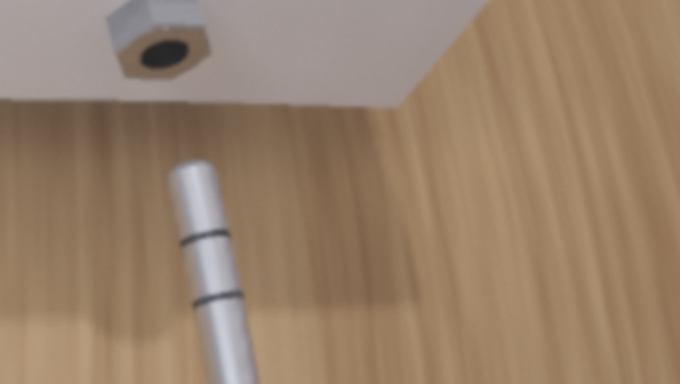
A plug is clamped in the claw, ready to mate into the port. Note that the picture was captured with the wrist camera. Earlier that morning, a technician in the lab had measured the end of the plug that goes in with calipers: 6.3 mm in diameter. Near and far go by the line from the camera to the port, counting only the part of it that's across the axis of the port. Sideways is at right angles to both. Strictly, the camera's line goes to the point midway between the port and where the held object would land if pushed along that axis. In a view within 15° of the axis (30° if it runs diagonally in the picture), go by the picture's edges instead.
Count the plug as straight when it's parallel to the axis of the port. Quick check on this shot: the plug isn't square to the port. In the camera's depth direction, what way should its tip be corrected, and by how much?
Away from the camera, 9°

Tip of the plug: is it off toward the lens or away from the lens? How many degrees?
Toward the lens, 9°
